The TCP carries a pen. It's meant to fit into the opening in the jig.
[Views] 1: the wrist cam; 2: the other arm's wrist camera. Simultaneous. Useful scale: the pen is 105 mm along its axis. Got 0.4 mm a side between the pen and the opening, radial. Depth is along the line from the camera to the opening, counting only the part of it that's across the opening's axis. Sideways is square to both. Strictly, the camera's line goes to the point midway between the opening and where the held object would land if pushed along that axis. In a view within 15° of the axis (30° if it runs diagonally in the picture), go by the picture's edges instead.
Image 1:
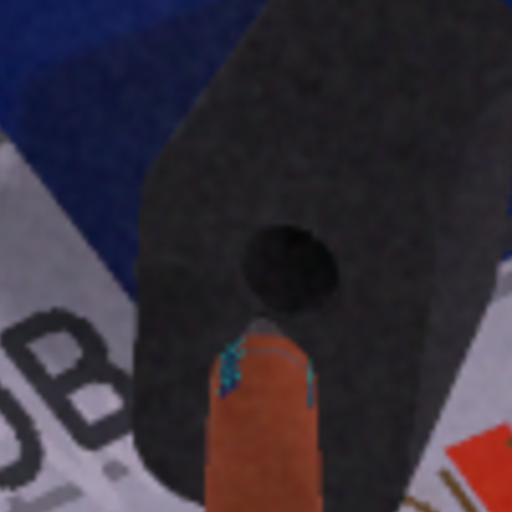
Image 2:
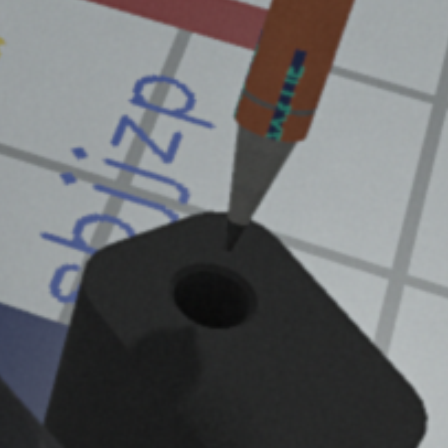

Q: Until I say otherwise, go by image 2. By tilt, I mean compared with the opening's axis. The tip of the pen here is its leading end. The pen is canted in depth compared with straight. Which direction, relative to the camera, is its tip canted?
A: Toward the camera
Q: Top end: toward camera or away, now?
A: away
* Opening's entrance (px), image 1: [287, 274]
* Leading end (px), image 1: [262, 316]
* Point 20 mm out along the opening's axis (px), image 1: [228, 375]
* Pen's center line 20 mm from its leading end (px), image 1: [262, 387]
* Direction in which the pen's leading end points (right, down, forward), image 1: [0.00, -0.43, 0.90]
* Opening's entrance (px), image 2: [213, 295]
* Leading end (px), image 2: [227, 250]
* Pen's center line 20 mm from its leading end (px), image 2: [272, 117]
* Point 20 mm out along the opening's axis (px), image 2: [247, 195]
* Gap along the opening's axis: 9.1 mm
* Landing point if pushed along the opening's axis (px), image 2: [212, 294]
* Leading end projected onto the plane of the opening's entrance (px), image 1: [288, 272]
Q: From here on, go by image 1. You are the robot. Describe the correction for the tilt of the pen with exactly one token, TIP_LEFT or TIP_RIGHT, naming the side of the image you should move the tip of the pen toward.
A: TIP_RIGHT
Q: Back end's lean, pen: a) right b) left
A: a
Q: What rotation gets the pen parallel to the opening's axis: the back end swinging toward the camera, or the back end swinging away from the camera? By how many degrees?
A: Away, 19 degrees
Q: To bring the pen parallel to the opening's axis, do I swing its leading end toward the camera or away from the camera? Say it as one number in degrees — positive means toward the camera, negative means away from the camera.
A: 19
